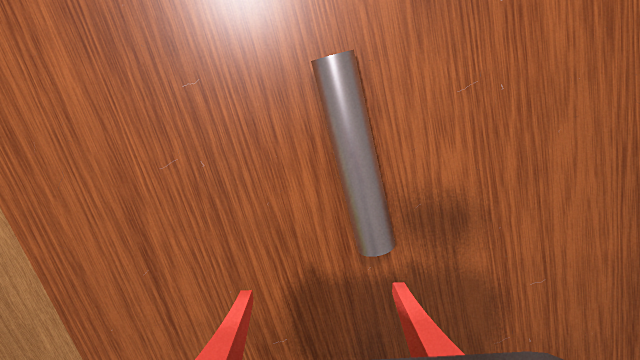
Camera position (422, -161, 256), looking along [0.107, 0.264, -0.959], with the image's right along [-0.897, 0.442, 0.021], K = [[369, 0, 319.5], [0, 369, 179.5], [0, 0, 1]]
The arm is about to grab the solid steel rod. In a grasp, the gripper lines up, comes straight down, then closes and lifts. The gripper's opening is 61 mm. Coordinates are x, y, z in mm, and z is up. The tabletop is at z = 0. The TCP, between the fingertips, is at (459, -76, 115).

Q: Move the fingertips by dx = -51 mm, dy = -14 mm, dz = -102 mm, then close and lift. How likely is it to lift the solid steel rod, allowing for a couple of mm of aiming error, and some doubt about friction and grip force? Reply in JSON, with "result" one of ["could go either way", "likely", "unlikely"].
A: {"result": "could go either way"}
